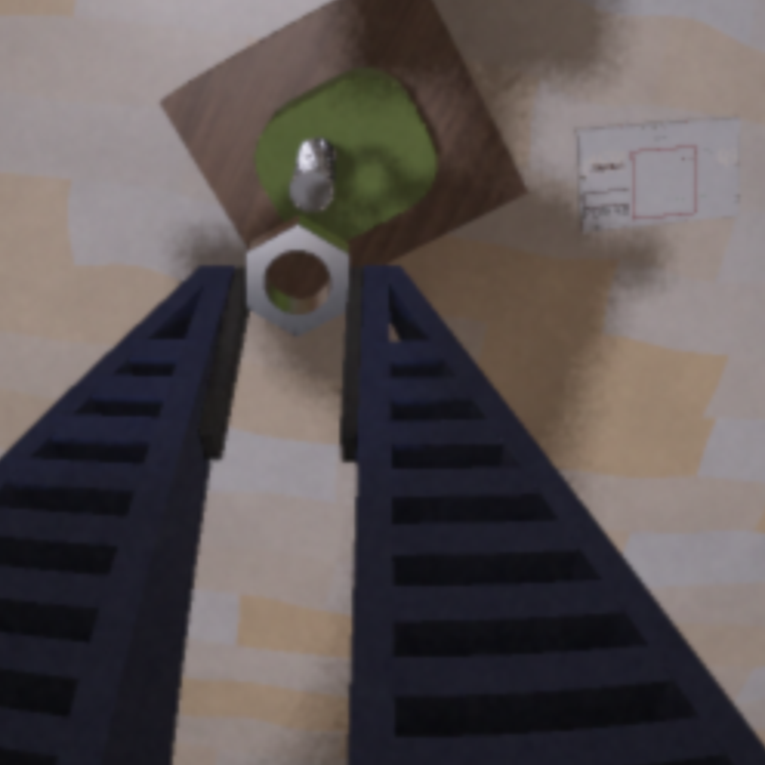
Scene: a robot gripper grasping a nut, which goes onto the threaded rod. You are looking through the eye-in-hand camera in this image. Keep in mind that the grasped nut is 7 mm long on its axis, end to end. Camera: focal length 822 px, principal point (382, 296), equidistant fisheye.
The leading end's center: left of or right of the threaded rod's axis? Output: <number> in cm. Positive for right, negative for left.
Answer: 0.0
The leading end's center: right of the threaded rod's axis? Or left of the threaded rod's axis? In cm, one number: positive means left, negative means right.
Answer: 0.0
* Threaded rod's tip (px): (311, 191)
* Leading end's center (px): (299, 268)
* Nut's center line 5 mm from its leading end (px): (297, 278)
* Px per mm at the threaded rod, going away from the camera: 5.4
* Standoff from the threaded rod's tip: 4.0 cm
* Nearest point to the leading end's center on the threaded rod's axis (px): (298, 268)
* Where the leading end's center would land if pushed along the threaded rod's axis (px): (312, 191)
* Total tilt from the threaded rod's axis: 4.9°
